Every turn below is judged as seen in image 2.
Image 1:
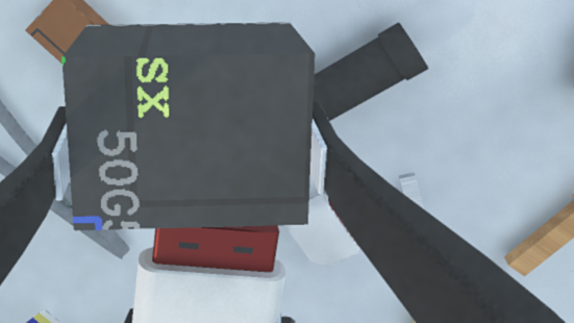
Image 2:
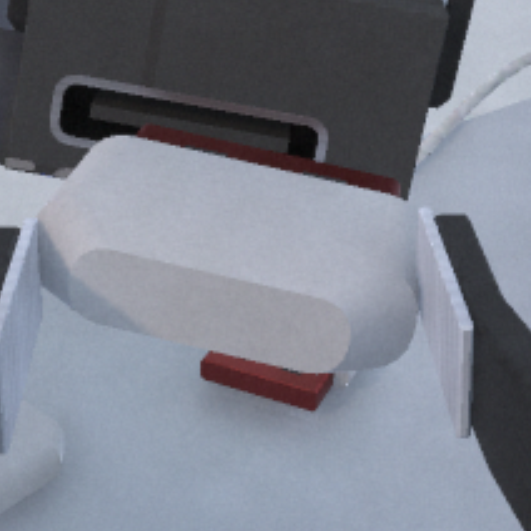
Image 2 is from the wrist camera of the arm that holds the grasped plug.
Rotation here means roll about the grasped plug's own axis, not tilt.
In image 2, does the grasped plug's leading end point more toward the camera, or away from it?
Away

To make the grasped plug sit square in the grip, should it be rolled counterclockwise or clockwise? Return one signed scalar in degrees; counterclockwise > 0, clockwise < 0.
+11
